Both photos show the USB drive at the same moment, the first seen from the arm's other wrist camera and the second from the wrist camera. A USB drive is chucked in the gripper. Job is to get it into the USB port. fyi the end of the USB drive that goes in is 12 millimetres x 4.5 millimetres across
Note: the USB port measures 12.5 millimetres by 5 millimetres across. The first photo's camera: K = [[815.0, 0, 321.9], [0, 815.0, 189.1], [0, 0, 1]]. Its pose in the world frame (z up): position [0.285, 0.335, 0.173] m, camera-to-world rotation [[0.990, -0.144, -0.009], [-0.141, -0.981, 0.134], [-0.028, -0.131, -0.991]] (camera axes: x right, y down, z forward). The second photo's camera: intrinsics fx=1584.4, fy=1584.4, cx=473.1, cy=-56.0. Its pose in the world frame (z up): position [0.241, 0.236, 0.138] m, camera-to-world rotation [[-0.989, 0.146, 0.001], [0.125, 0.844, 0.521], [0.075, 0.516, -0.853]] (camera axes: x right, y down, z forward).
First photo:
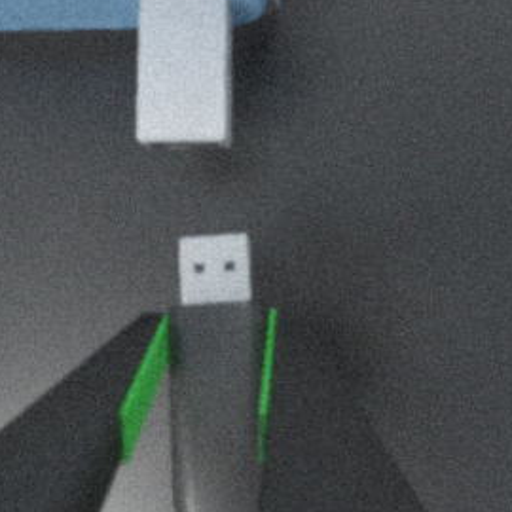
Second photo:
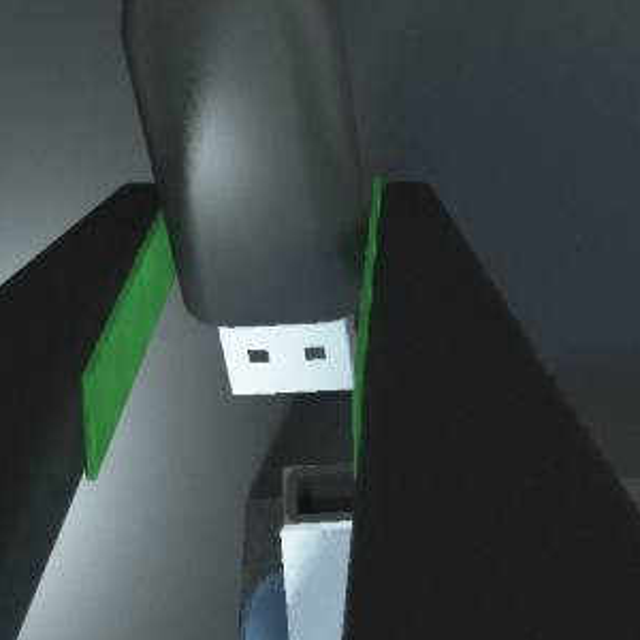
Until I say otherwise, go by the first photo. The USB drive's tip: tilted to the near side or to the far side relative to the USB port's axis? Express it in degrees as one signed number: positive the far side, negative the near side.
5

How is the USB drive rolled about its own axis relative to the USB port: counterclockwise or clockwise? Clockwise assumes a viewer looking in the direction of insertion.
clockwise

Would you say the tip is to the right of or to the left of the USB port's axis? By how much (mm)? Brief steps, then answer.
Tip at (214, 237), USB port at (185, 144)
Gap along the axis ≈ 16.9 mm
Pushed straight in, it lands at (215, 144)
Its miss has a component of 30.4 px right
Scale that way ≈ 5.56 px/mm
Offset = 30.4 / 5.56 = 5.5 mm
Answer: right, 5.5 mm

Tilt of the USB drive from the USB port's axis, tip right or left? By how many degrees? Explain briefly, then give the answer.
Tip at (214, 237)
30 mm back along its center line: (222, 410)
If it were straight, that would be at (212, 409)
The difference has a component of 8.8 px right
At about 5.84 px/mm, that's 8.8 / 5.84 = 1.5 mm
Its rear end leans asin(1.5 / 30) = 3° that way, so its tip points left
Answer: left, 3°
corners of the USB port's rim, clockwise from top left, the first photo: (147, 142), (217, 141), (221, 146), (154, 147)
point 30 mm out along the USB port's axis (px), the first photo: (182, 311)
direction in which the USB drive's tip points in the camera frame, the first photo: [-0.07, -0.97, 0.22]
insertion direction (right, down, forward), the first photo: [-0.01, -0.99, 0.13]
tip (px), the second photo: (295, 374)
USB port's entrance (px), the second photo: (358, 491)
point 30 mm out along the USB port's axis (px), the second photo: (348, 271)
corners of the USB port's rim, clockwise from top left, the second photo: (297, 475), (418, 468), (420, 508), (296, 515)
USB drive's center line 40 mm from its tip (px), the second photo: (238, 58)
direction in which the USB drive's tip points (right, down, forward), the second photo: [0.05, 0.81, 0.59]
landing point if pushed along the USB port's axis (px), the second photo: (303, 493)

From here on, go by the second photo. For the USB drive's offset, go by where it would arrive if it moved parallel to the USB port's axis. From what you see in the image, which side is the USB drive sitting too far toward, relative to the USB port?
The left

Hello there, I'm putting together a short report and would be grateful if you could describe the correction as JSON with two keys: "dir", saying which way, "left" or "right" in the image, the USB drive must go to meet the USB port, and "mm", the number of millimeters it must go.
{"dir": "right", "mm": 5.5}
